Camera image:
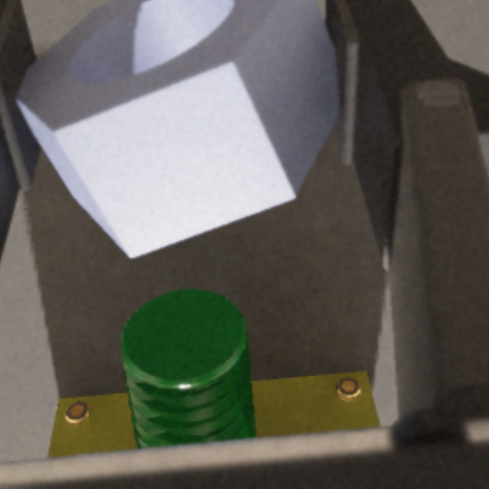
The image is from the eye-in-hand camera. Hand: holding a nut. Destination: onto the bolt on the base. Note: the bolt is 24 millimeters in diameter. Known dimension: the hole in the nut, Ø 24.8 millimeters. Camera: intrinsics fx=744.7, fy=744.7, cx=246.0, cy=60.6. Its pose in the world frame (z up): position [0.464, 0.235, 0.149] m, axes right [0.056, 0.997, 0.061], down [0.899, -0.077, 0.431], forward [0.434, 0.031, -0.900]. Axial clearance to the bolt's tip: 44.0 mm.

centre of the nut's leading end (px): (210,146)
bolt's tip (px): (183,331)
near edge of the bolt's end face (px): (187,379)
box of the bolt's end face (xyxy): [123, 288, 242, 379]
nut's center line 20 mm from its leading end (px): (152,32)
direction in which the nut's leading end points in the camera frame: [0.37, 0.83, 0.42]
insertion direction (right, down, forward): [0.06, 0.90, 0.43]
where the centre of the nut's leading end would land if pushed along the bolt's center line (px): (229,362)
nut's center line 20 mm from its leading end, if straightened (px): (198,21)

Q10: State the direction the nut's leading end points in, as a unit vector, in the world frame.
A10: [0.95, 0.32, 0.00]

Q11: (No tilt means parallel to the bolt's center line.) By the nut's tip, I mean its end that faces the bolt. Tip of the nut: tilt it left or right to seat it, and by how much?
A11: Left by 19°

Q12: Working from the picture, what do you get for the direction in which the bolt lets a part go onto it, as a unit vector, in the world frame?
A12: [1.00, 0.00, 0.00]

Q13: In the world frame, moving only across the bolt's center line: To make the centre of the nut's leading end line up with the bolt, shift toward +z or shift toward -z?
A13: -z

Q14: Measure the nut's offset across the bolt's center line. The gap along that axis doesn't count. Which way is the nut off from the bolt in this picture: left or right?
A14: right

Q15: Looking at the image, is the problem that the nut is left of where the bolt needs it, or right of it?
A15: It's right of it.

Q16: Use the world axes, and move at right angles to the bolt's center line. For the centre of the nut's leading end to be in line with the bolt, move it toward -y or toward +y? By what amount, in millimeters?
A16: -y, 8 mm

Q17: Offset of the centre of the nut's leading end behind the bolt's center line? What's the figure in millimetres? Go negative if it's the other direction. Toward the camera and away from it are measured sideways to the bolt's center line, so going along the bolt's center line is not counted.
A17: -9

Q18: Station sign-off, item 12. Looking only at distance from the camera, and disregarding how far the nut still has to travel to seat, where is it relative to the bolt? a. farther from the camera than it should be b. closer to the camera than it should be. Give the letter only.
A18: b
